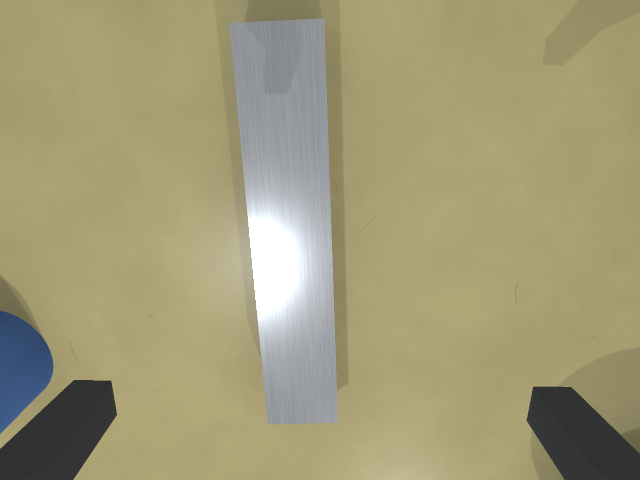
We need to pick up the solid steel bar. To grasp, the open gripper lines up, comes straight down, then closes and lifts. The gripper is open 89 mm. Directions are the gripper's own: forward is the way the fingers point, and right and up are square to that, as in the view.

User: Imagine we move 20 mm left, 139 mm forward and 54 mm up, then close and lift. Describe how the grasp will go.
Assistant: It swings in the fingers, since they grip too far from its center of mass.

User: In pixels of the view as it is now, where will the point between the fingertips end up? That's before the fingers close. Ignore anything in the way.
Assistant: (284, 118)

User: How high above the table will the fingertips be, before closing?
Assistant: 18 mm
